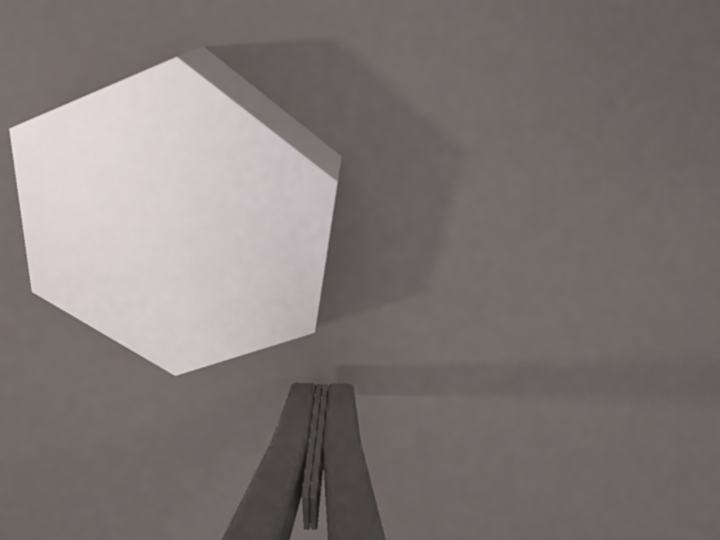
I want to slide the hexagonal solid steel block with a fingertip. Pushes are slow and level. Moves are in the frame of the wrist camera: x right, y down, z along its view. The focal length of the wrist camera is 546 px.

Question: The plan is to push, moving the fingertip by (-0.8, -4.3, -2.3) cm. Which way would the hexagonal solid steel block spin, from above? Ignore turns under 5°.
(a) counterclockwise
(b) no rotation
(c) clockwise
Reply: a

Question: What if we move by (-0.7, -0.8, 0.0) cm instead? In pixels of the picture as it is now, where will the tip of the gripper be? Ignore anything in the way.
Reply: (294, 364)
